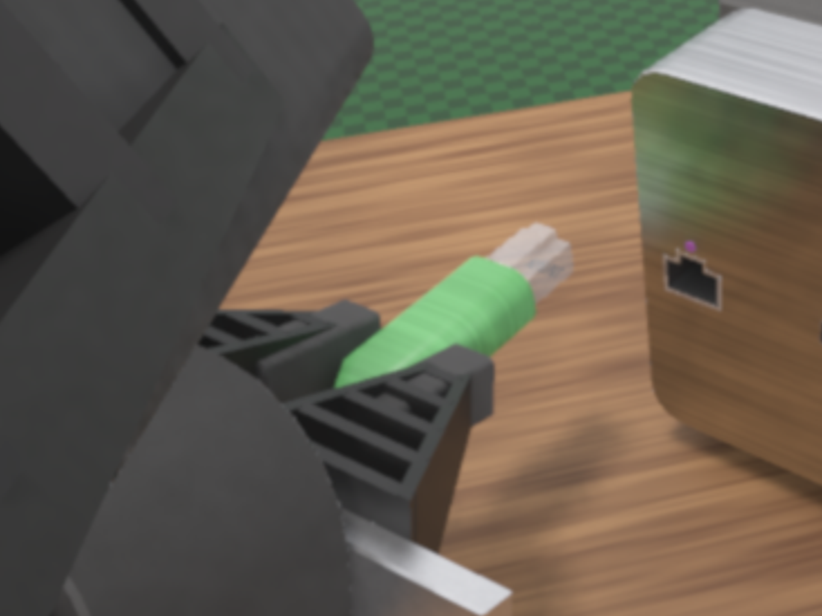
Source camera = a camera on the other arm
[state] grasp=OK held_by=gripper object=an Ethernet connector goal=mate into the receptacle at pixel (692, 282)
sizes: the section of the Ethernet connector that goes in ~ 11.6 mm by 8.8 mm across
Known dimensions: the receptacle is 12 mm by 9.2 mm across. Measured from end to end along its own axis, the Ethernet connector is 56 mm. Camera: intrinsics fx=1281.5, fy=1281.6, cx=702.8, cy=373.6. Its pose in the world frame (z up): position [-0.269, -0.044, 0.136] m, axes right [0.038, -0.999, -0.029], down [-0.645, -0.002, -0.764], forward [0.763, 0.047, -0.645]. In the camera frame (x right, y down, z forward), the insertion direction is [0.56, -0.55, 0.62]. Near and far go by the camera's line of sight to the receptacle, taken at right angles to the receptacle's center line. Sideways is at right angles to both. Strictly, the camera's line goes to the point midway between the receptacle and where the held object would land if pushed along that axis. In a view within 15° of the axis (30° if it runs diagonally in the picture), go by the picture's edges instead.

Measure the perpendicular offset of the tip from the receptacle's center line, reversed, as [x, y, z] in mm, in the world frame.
[-16.6, -26.4, 0.3]
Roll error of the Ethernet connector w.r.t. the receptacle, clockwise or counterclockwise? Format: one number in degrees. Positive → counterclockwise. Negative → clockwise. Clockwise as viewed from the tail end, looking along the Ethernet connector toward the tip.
0
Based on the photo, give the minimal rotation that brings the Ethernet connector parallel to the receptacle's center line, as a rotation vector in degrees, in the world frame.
[0, 1, -2]
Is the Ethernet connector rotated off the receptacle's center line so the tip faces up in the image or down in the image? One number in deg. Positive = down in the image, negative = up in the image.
-2
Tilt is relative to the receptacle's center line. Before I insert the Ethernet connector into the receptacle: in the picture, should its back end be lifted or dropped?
Lifted
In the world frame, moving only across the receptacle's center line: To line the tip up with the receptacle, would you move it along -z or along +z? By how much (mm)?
0.3 mm +z
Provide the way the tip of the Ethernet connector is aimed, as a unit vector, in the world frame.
[0.87, -0.50, 0.01]
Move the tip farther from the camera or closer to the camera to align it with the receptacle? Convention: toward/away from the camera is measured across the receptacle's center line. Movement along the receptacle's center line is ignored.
closer
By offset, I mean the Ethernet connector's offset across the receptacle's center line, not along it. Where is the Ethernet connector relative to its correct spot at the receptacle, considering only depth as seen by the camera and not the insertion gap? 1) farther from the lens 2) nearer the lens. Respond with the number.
1
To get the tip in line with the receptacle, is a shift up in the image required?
no
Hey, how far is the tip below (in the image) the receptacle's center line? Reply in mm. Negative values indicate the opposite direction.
-22.8
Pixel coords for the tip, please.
(549, 248)
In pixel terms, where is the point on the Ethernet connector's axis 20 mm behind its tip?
(486, 301)
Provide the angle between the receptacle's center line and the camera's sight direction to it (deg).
49
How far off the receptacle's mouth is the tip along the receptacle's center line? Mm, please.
5.3 mm
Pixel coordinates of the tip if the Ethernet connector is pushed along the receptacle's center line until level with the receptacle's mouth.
(566, 235)
